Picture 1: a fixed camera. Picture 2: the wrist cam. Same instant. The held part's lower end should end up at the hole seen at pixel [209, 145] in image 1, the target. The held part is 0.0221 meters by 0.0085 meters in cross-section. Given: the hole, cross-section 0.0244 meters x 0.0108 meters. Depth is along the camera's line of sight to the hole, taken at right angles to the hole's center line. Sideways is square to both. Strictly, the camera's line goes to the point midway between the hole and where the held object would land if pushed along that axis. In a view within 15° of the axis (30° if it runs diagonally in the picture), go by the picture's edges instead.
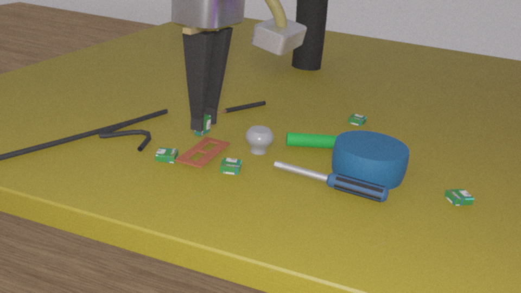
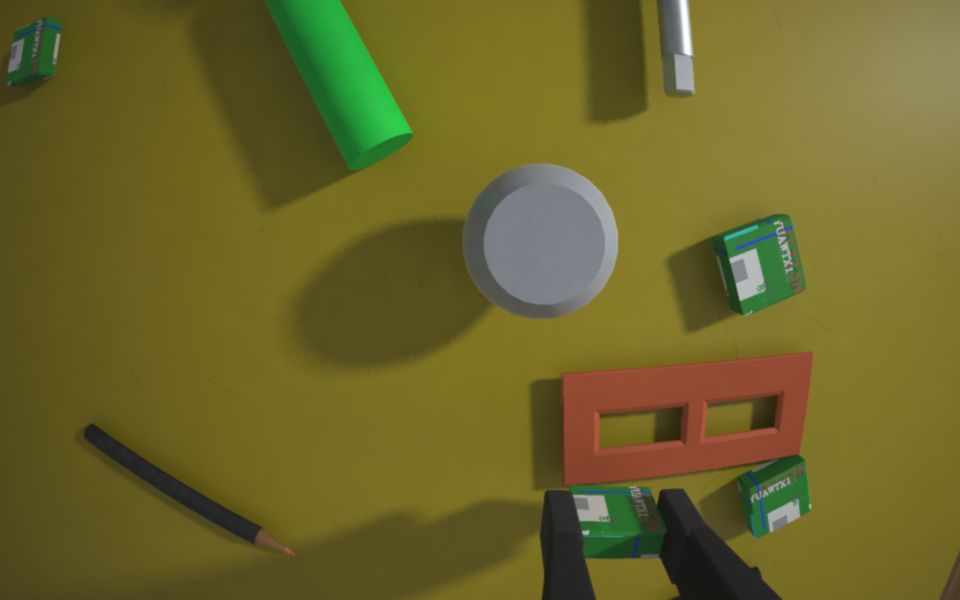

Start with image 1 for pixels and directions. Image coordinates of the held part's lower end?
(202, 133)

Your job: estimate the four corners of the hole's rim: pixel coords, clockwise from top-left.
(201, 148), (210, 141), (218, 143), (209, 150)

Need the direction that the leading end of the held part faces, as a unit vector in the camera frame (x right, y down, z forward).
[-0.10, 0.93, 0.36]

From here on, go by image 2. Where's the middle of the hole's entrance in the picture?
(642, 429)

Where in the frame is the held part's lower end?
(607, 497)

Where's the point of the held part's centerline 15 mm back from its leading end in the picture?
(615, 529)

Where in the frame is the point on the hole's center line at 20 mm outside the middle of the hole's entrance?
(663, 461)

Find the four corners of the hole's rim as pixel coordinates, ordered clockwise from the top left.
(600, 415), (683, 407), (681, 441), (599, 450)

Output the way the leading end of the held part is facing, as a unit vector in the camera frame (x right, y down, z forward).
[0.08, -0.19, 0.98]

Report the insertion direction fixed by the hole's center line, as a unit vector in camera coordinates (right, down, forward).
[0.02, -0.18, 0.98]

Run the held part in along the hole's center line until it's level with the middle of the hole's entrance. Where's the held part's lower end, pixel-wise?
(602, 484)

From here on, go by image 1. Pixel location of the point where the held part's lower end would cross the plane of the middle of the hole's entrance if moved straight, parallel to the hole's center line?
(201, 139)

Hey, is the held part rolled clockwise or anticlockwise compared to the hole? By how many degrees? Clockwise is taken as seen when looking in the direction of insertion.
6° clockwise

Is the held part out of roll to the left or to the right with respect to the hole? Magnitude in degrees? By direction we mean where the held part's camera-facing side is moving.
6° left

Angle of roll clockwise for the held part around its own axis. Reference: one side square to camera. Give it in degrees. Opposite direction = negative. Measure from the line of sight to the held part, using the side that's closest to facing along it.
+32

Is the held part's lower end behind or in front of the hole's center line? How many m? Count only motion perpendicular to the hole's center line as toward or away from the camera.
0.0173 m behind

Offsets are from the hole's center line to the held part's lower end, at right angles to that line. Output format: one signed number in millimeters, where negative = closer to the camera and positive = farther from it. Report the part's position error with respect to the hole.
17.3

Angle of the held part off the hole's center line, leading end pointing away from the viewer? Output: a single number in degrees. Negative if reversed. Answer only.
-3

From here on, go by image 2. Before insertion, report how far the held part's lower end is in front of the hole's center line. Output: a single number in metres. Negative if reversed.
-0.0104

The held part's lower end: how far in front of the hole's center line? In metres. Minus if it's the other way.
-0.0104
